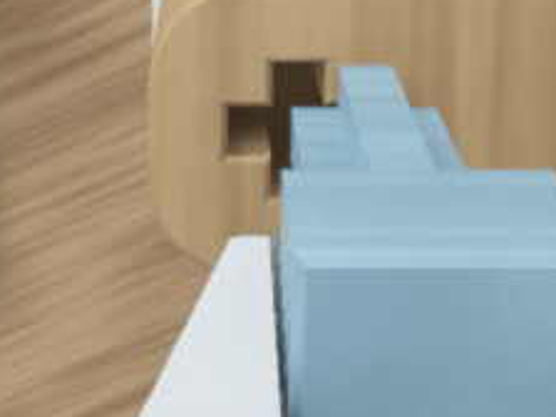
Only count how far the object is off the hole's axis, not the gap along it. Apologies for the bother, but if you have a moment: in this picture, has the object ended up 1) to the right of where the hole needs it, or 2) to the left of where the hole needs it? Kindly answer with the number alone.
1

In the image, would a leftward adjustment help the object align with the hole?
Yes

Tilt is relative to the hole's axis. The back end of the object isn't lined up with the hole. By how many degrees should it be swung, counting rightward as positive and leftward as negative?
+2°

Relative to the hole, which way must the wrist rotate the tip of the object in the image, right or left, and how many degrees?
Left, 2 degrees

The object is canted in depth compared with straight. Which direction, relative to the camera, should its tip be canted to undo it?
Away from the camera

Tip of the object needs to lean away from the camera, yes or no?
Yes
